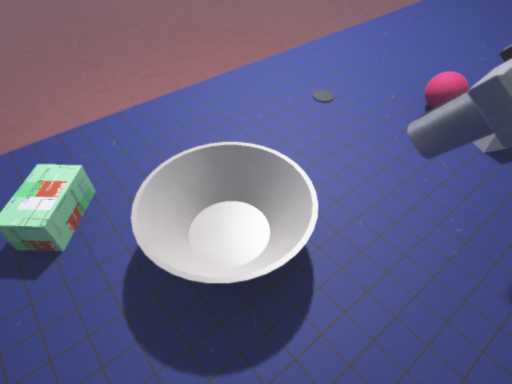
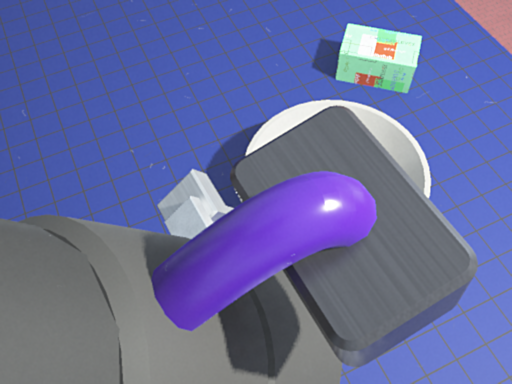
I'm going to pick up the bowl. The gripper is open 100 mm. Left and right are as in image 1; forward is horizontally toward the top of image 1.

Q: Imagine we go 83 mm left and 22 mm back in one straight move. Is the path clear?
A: Yes
